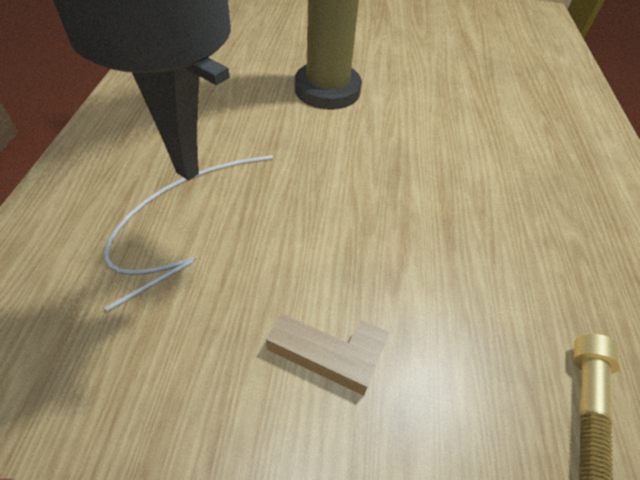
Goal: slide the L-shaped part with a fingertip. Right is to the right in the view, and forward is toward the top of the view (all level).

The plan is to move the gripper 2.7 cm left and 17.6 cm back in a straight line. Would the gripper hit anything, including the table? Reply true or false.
false
